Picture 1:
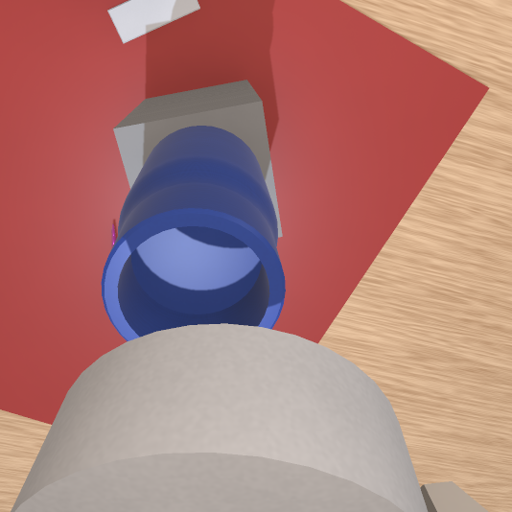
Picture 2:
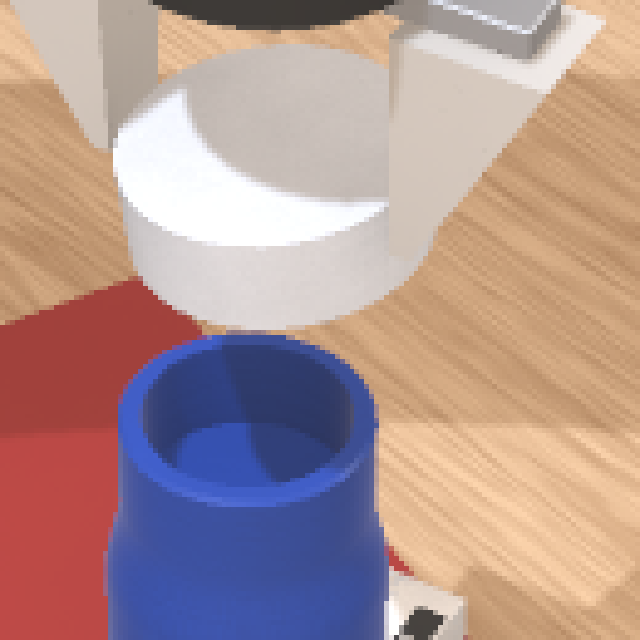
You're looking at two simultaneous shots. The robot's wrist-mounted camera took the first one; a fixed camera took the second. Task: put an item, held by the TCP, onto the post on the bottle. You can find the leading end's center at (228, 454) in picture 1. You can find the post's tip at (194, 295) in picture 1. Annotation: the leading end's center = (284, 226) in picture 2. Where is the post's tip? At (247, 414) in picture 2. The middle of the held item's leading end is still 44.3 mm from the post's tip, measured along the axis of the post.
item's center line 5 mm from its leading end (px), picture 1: (225, 487)
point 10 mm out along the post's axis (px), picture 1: (192, 320)
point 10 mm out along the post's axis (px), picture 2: (247, 370)
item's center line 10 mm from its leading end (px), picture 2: (277, 178)
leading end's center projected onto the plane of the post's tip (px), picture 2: (282, 428)
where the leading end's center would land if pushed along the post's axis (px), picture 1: (223, 293)
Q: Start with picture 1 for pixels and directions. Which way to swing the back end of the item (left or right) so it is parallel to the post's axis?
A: right
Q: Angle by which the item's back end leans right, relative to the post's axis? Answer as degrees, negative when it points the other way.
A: -5
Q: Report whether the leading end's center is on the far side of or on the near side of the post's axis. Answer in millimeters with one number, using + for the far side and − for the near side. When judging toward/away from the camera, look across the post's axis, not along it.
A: -1
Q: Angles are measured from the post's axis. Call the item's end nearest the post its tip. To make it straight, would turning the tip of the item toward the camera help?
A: No
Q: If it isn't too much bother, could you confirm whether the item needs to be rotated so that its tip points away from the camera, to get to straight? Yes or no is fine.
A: Yes
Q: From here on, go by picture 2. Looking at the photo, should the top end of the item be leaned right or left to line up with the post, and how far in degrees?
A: Right, 7°
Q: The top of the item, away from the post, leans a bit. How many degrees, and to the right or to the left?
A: 7° to the left
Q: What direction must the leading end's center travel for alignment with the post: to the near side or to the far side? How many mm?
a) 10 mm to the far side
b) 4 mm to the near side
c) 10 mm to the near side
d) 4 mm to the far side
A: d
